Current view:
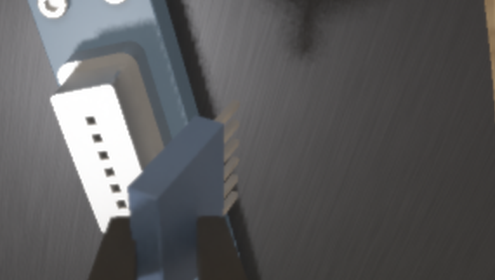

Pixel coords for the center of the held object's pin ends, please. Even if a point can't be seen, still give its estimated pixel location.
(235, 150)

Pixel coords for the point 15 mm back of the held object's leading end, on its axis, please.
(190, 206)

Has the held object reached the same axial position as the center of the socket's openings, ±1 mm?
no

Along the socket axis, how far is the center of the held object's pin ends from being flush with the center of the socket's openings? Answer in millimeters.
7 mm

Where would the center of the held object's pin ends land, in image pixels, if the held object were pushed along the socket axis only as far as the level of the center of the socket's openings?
(240, 129)

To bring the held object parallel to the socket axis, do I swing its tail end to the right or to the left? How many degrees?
16° right

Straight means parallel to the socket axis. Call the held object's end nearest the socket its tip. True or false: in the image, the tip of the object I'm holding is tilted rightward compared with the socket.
True

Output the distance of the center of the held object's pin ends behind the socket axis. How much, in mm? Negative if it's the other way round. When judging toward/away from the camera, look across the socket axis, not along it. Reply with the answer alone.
-16

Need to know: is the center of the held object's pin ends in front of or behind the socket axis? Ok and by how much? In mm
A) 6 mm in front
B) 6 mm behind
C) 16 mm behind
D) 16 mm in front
D

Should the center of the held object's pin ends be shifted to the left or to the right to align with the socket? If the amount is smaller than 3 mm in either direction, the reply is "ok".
left

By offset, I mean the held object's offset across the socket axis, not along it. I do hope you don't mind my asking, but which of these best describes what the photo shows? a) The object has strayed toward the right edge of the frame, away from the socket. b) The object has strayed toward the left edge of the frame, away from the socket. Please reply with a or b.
a

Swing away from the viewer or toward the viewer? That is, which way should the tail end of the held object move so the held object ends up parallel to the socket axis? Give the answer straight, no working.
toward

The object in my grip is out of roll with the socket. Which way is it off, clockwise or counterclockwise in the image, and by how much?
Clockwise, by 16°.

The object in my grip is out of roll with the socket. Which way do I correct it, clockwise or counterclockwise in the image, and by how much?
Counterclockwise, by 16°.
